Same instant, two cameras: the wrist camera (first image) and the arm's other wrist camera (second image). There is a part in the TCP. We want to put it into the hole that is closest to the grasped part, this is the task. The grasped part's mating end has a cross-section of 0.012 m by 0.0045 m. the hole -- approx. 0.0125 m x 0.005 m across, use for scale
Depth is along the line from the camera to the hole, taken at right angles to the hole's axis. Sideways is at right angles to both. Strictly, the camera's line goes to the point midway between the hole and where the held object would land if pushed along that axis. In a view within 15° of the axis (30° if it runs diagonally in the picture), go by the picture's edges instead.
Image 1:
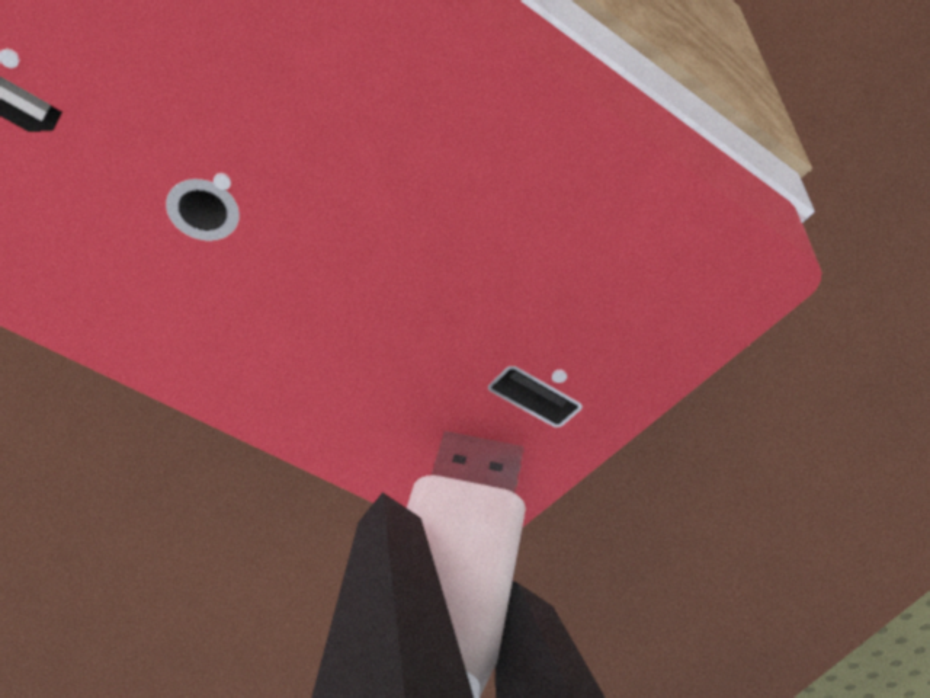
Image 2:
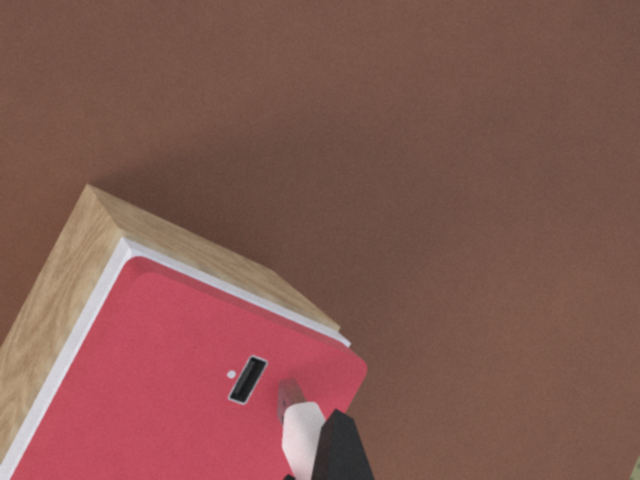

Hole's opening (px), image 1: (535, 397)
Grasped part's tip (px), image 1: (482, 448)
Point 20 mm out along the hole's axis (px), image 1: (540, 506)
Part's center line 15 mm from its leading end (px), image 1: (464, 520)
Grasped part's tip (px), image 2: (285, 396)
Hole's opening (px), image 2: (248, 379)
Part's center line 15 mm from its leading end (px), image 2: (303, 433)
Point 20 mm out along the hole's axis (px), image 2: (276, 417)
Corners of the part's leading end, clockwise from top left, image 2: (278, 379), (295, 377), (292, 412), (276, 415)
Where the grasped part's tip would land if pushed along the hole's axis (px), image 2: (283, 394)
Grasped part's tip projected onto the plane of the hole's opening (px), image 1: (482, 442)
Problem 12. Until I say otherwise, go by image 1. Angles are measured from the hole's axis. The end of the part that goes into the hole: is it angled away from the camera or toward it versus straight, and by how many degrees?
Away from the camera, 6.6°
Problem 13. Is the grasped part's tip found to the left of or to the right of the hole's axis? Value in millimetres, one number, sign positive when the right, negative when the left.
-7.7
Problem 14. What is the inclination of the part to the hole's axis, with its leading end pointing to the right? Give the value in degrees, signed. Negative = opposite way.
8.8
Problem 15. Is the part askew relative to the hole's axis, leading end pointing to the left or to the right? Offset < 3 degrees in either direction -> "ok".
Right
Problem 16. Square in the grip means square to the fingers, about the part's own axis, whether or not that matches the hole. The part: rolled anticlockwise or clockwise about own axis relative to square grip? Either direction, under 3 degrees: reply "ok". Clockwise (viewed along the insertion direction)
Anticlockwise
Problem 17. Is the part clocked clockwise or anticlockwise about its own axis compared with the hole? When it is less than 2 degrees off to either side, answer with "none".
Anticlockwise
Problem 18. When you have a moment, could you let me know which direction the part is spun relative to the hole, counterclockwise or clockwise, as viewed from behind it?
Counterclockwise
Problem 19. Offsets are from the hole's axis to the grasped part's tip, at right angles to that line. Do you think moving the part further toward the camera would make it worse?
No
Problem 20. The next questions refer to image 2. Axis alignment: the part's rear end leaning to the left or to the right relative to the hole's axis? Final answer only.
Left
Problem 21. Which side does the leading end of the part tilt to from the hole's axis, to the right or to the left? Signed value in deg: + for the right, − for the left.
9.7
